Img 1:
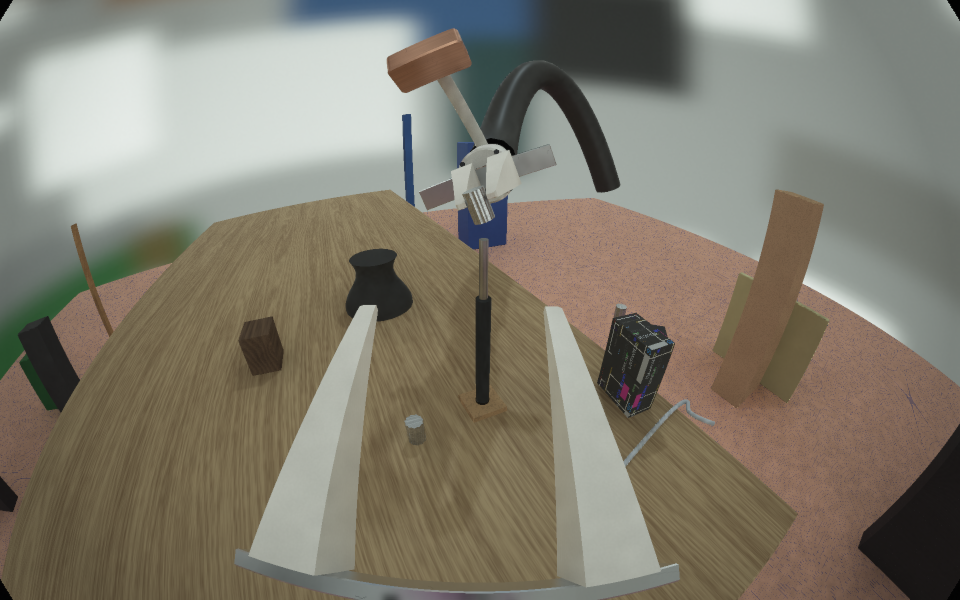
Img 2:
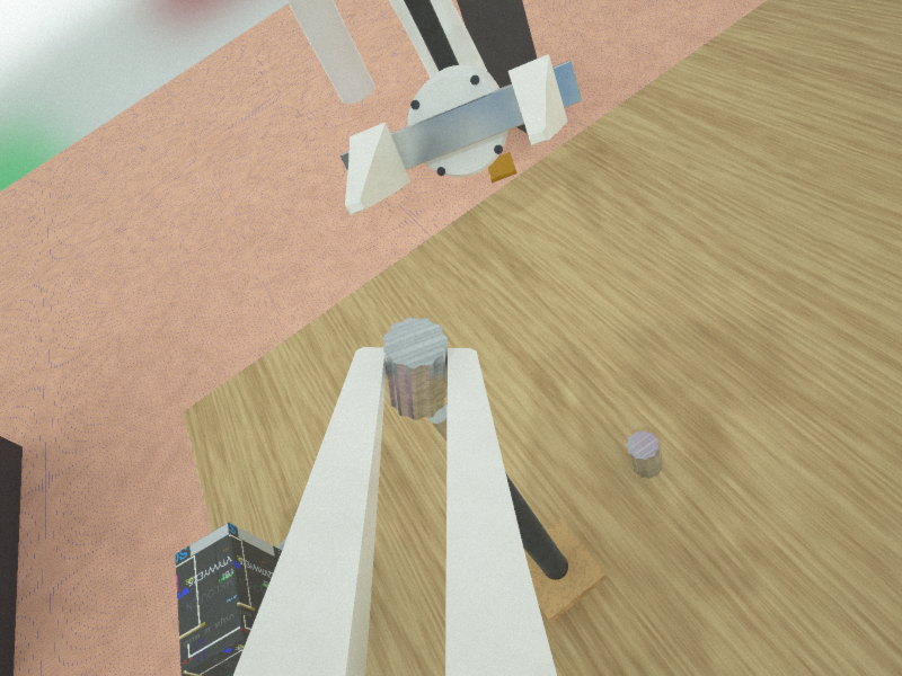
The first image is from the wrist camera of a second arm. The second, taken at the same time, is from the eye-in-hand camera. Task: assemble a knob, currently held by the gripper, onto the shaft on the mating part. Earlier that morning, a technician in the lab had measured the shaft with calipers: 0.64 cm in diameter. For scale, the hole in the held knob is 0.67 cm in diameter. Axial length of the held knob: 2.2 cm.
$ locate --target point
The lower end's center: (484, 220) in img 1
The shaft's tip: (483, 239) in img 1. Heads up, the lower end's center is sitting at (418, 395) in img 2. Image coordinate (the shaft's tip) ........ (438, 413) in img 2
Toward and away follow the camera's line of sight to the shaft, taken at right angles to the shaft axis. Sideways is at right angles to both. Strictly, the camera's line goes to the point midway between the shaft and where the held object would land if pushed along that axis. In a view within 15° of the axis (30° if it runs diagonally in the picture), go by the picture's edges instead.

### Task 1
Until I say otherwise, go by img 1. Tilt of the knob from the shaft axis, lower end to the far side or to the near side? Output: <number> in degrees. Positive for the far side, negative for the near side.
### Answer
-0.4

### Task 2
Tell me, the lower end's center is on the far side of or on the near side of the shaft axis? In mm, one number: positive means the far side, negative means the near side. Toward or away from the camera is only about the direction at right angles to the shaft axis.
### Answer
+1.8

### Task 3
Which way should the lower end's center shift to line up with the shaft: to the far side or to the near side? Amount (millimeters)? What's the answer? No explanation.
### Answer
1.8 mm to the near side
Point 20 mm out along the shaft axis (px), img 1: (484, 210)
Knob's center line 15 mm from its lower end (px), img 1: (476, 199)
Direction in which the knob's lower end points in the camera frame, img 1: [0.36, 0.83, 0.43]
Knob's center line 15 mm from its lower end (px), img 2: (416, 360)
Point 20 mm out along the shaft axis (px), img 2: (409, 374)
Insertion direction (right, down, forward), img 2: [0.35, 0.58, 0.74]
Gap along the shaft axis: 13.0 mm
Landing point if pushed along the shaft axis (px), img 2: (436, 419)
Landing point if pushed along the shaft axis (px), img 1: (484, 238)

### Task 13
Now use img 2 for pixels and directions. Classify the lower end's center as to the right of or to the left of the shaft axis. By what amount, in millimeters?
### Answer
1.4 mm left

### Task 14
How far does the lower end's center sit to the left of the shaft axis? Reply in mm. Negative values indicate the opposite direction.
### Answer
+1.4

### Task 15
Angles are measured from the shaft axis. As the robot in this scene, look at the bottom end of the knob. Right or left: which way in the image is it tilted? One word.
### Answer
left

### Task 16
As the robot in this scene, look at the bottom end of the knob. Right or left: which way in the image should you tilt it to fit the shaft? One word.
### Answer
right
